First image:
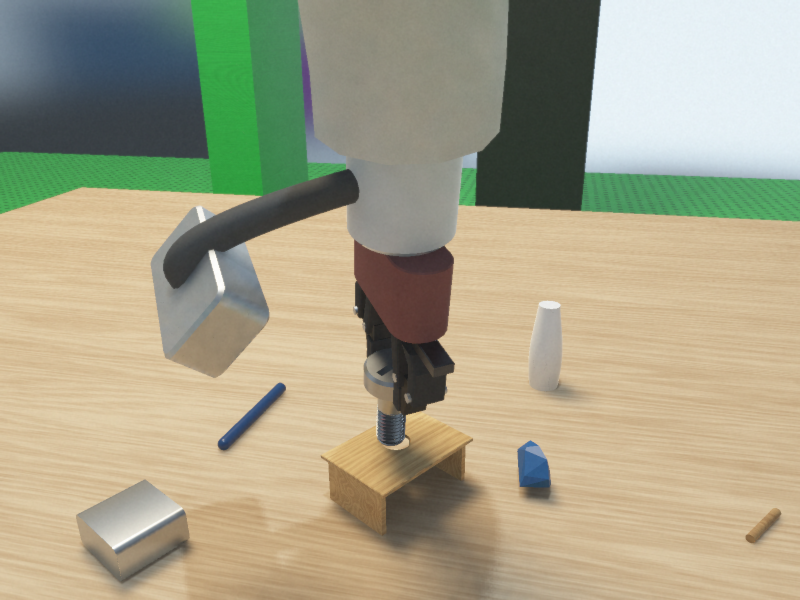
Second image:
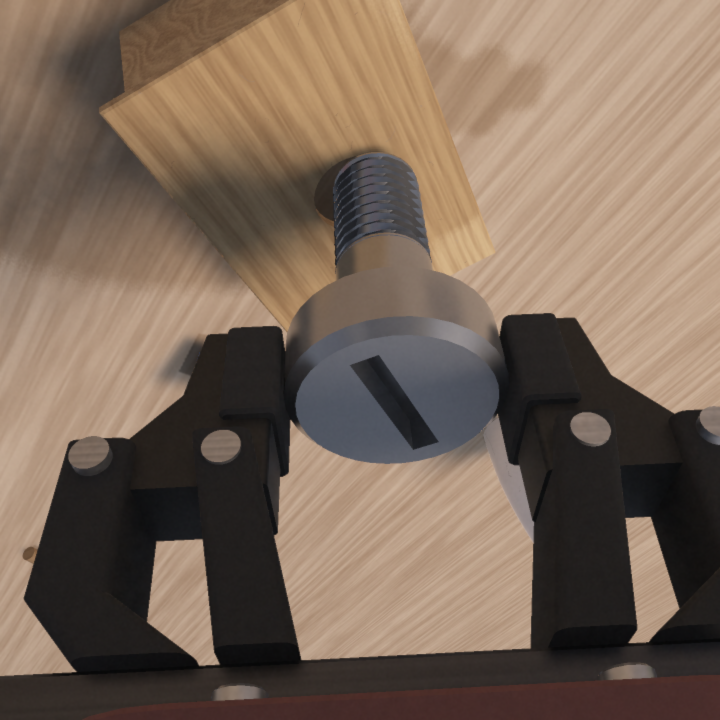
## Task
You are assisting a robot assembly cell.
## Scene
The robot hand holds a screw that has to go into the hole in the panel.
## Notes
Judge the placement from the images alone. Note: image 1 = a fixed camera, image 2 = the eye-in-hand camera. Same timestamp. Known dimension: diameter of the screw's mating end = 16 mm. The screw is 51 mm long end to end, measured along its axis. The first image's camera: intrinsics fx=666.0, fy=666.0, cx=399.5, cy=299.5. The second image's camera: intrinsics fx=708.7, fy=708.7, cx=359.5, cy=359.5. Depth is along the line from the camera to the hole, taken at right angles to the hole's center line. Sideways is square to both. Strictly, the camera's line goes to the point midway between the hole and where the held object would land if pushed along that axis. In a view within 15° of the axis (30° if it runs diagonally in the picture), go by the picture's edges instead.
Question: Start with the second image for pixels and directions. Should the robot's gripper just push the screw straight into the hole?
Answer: No. Tilt the screw's back end 11° to the right and 6° further from the camera, pivoting on its tip. Move the screw 3.5 mm to the left and 0.9 mm further from the camera. Then slide it straight in.
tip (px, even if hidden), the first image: (390, 436)
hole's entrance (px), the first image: (396, 441)
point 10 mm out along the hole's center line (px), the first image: (395, 425)
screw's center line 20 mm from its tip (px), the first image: (391, 409)
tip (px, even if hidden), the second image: (375, 188)
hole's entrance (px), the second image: (357, 194)
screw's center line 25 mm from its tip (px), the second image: (384, 278)
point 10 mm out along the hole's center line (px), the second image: (371, 227)
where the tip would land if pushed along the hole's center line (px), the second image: (372, 182)
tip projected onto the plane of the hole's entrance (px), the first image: (390, 439)

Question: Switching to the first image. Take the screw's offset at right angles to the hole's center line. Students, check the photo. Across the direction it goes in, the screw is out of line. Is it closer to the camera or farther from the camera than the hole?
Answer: Farther

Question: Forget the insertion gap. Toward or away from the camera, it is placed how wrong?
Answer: Too far away from the camera
